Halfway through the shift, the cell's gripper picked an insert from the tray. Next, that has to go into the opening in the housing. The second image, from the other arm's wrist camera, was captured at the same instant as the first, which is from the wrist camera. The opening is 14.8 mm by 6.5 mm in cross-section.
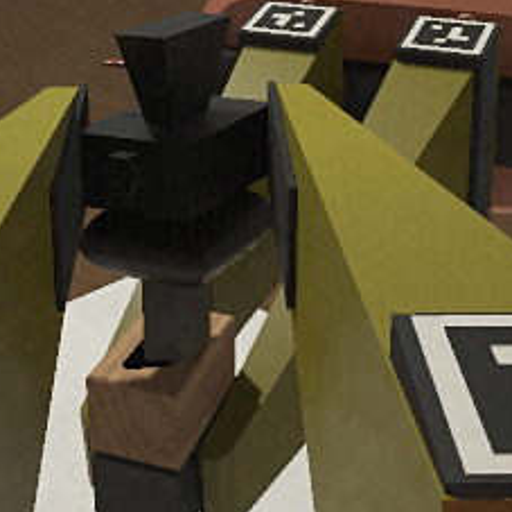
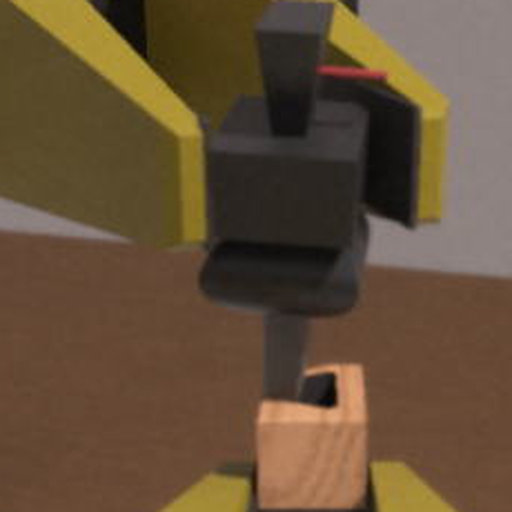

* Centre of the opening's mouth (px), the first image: (162, 344)
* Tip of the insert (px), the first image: (182, 346)
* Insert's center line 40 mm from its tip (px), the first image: (176, 57)
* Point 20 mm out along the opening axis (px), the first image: (157, 214)
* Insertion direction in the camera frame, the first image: [0.03, 0.91, 0.41]
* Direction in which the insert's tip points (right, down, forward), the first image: [0.02, 0.96, 0.28]
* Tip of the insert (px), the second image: (285, 379)
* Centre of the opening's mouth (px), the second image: (312, 389)
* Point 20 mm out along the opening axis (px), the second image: (311, 232)
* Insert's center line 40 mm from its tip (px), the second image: (295, 55)
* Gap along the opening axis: 1.0 mm
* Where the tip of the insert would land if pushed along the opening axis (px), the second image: (285, 387)
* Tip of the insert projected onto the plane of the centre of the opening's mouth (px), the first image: (183, 352)

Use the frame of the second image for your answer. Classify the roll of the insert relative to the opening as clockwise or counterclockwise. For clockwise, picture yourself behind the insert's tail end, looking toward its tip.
Clockwise

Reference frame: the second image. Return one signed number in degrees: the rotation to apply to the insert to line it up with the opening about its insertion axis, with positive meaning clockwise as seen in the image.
-5

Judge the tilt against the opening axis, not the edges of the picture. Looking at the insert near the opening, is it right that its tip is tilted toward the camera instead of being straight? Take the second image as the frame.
No

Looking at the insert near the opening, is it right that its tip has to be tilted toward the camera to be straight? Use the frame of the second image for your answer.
Yes

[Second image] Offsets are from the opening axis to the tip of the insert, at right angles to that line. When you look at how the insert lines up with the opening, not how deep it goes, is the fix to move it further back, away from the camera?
No

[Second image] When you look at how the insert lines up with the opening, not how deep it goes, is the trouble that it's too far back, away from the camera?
Yes
